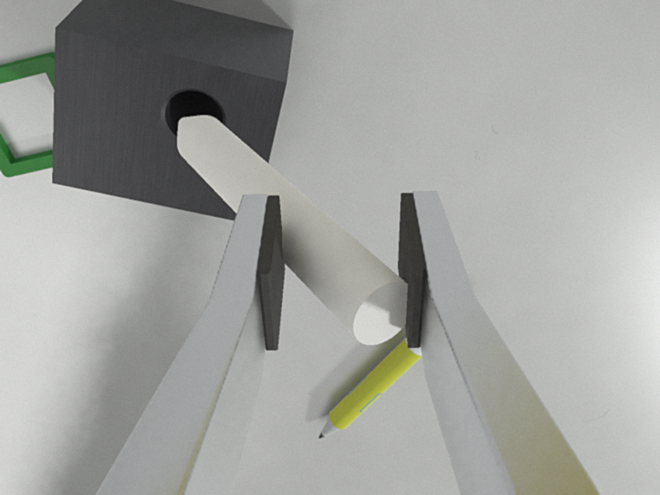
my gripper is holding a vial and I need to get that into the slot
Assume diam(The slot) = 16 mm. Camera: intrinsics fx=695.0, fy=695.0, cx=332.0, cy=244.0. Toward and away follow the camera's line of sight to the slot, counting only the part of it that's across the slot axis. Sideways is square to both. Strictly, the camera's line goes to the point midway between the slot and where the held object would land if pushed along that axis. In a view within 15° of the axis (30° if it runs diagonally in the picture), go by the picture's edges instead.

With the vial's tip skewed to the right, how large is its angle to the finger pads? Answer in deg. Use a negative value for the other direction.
-32
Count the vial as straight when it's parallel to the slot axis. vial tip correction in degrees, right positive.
28
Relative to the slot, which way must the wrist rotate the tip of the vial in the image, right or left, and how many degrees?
Right, 28 degrees
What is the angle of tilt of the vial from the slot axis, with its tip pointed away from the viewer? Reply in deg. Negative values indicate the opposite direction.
16
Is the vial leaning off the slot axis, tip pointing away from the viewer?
yes
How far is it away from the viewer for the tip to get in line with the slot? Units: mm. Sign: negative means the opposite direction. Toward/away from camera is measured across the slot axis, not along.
4.5
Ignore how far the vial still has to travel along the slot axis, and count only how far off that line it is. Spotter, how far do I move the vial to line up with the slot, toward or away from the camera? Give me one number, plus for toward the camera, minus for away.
-4.5 mm
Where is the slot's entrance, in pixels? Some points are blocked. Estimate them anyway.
(193, 119)
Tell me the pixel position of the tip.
(184, 123)
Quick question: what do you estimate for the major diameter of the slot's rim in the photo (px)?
60 px
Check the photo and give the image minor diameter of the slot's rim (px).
51 px
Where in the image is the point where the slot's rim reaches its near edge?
(203, 94)
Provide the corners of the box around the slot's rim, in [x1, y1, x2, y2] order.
[164, 91, 222, 145]
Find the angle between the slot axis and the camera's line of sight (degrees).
28°
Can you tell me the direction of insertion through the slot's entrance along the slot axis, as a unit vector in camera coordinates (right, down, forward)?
[0.00, -0.58, 0.81]
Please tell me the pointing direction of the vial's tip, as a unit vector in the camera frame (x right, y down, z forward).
[-0.52, -0.48, 0.70]
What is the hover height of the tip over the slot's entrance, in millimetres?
12.6 mm
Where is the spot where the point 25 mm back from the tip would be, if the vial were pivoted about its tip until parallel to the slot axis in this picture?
(165, 172)
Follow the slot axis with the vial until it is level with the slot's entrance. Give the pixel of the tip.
(192, 102)
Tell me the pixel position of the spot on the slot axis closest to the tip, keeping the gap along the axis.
(185, 140)
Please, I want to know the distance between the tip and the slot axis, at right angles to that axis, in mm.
4.8 mm
